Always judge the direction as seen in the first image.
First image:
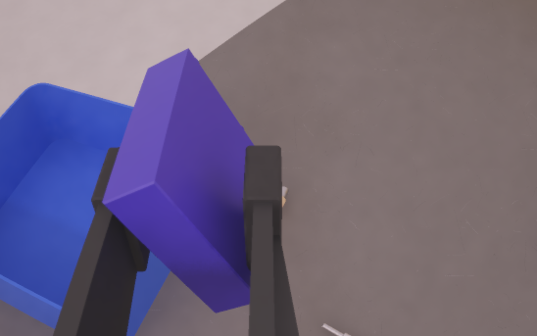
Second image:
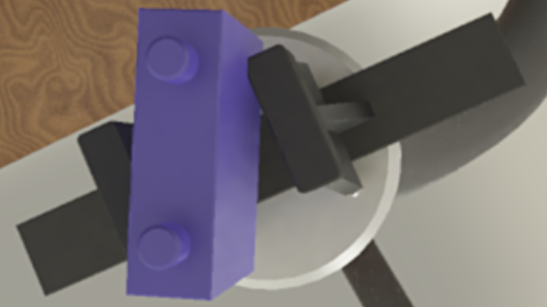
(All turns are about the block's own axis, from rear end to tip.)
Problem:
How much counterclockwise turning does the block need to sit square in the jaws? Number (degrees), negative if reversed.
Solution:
-26.3
